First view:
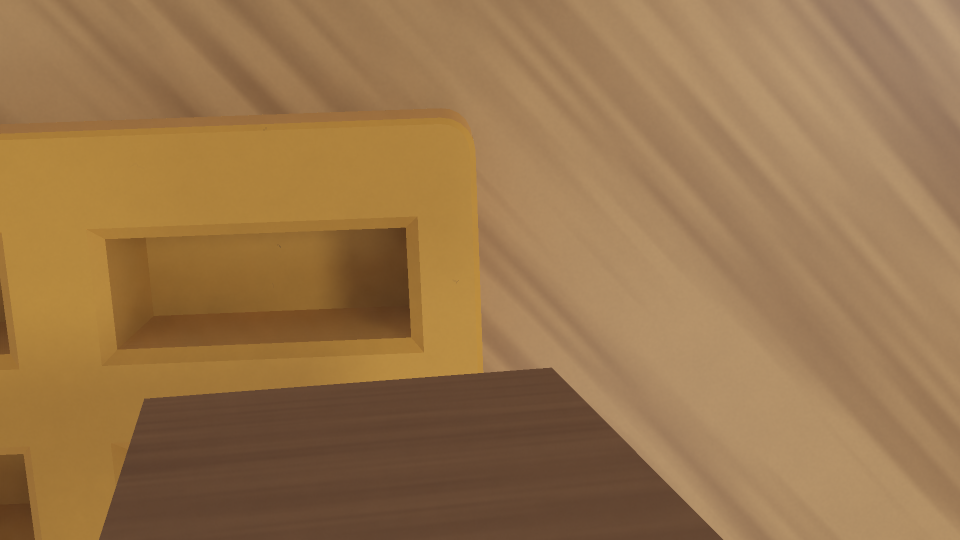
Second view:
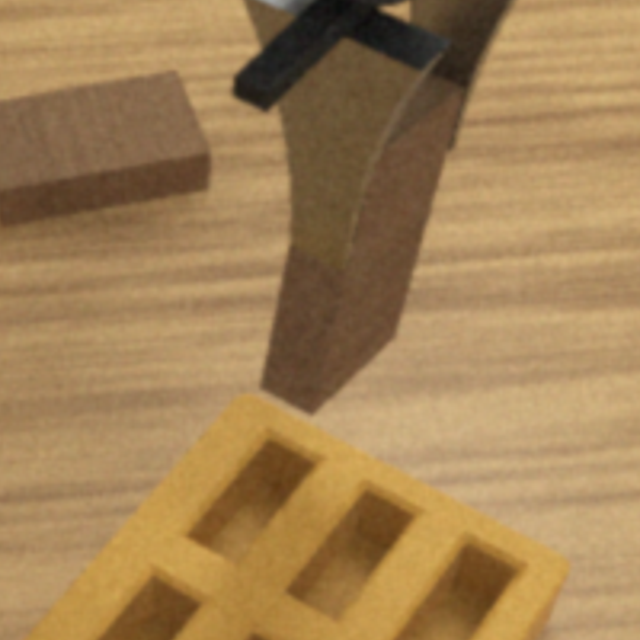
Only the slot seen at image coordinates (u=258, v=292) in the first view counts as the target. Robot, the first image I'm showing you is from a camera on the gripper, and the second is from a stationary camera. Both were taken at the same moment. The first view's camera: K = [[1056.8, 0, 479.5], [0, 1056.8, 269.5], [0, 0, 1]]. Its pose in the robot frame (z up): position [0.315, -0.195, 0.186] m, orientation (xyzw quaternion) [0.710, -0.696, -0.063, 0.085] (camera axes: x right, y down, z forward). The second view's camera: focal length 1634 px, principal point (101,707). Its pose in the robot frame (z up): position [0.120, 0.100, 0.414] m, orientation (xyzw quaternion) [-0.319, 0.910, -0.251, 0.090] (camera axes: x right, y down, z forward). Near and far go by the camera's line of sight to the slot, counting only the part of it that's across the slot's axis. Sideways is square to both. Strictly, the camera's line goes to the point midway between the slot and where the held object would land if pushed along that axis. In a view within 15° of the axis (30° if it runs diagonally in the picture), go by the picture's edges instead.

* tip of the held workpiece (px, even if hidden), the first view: (358,452)
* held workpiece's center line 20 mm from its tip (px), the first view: (378,524)
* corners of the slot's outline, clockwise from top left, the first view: (100,241), (405,229), (410,340), (113,353)
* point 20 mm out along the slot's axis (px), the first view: (232,325)
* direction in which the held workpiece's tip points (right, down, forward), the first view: [-0.21, -0.19, 0.96]
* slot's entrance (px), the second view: (252,495)
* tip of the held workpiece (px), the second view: (328,364)
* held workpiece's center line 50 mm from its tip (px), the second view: (366,208)
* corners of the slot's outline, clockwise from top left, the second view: (269,433), (318,459), (235,560), (184,532)
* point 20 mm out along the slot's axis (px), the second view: (257,452)
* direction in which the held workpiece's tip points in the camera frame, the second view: [-0.09, 0.64, 0.77]
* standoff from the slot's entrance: 45.7 mm
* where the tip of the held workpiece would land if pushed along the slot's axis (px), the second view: (310,468)
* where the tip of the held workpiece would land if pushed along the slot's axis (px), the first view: (382,342)

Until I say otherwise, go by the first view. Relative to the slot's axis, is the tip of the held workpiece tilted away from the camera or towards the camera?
away

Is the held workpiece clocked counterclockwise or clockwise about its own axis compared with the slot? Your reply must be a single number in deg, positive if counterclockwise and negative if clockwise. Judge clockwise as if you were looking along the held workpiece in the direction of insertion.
-1

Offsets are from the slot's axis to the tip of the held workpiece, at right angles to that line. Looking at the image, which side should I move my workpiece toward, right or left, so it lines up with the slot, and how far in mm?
Left, 20.8 mm

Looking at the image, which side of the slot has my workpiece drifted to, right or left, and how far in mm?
Right, 20.8 mm

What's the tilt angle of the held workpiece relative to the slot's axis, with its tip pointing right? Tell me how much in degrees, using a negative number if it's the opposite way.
-9

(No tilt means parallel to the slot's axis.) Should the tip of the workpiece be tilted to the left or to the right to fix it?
The tip should be tilted to the right.

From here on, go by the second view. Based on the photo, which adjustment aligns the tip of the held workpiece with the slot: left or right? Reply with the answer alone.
left
